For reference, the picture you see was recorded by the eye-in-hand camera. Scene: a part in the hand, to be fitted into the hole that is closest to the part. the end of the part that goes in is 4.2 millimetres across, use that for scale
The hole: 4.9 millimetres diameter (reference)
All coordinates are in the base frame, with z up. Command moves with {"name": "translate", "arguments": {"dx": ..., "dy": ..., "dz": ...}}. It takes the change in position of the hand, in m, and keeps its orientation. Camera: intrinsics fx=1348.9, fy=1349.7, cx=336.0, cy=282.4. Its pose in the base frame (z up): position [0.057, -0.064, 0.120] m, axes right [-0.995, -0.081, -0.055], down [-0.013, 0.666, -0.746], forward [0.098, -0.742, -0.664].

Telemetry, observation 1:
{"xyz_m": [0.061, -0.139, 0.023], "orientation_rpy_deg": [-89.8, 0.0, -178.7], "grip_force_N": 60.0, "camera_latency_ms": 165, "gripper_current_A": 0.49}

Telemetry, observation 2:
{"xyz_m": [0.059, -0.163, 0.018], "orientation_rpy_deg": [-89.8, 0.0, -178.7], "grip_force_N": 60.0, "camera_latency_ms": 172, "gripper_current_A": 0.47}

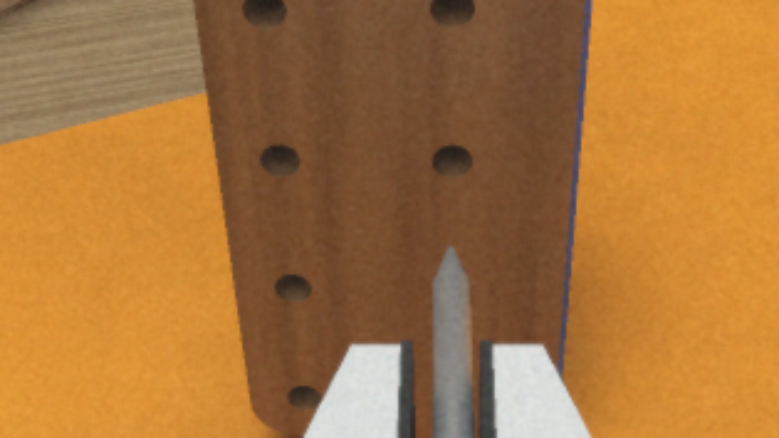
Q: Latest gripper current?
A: 0.47 A

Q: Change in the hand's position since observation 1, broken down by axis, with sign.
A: [-0.002, -0.024, -0.005]
